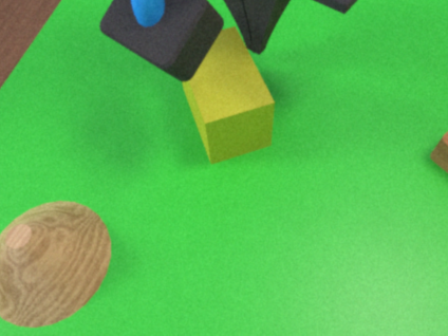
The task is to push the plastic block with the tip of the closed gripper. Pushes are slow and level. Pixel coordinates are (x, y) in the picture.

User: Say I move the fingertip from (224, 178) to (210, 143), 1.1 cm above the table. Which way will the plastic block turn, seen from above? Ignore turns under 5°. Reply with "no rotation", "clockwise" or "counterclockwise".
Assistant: clockwise
